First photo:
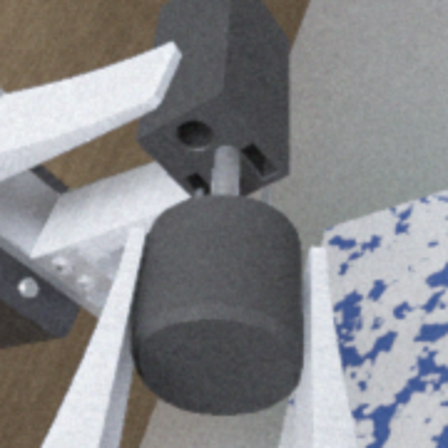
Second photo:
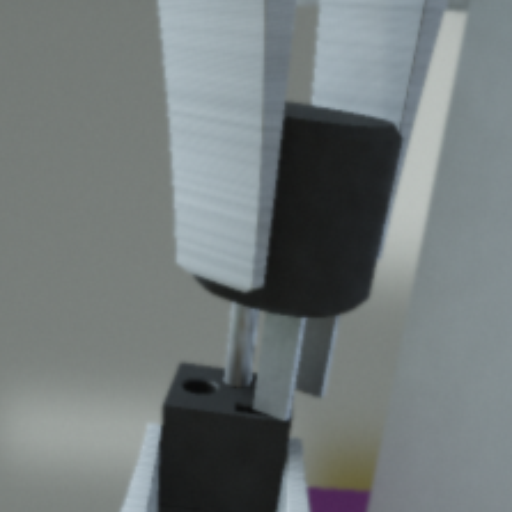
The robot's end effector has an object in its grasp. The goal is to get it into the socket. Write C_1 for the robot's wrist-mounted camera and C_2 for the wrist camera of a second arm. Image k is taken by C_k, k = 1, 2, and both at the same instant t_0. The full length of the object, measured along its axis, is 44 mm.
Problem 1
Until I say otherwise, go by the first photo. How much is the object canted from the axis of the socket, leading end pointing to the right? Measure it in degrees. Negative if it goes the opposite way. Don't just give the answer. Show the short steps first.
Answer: Leading end at (231, 179)
30 mm back along its center line: (222, 301)
If it were straight, that would be at (223, 301)
The difference has a component of 0.9 px to the left
At about 6.12 px/mm, that's 0.9 / 6.12 = 0.1 mm
Its rear end leans asin(0.1 / 30) = 0° that way
So: 0
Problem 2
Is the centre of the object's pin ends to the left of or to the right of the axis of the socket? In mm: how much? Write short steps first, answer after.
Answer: Leading end at (231, 179), socket at (214, 158)
Gap along the axis ≈ 0.2 mm
Pushed straight in, it lands at (231, 178)
Its miss has a component of 18.9 px to the right
Scale that way ≈ 5.42 px/mm
Offset = 18.9 / 5.42 = 3.5 mm
So: right, 3.5 mm
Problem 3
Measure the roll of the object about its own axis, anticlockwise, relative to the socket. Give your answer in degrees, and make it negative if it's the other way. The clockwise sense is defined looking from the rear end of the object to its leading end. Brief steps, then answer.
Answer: Across its leading end, its midline runs from (194, 180) to (269, 177)
Matched to the socket, that would run from (201, 194) to (263, 163)
So it's rolled about 28° clockwise
So: -28
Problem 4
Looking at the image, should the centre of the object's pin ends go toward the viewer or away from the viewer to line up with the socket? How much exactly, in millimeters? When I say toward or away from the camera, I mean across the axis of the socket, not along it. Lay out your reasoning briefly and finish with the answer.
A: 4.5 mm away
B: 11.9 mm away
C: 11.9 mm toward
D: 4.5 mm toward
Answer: The first photo: leading end at (231, 179), socket at (214, 158)
The second photo: leading end at (264, 394), socket at (232, 390)
Let g be the gap along the axis, d the offset away from the first photo's camera, and s the offset to the right in the first photo
s ≈ 3.5 mm
In the first photo it looks 3.5 mm out along the axis: 0.64 g + 0.77 d - 0.01 s = 3.5
In the second photo it looks 0.0 mm out along the axis: 0.91 g - 0.27 d + 0.3 s = 0.0
Solving: g = 0.2 mm, d = 4.5 mm
So: D
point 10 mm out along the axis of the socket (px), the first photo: (210, 195)
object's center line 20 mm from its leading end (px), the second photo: (280, 280)
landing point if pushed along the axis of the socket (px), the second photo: (264, 395)
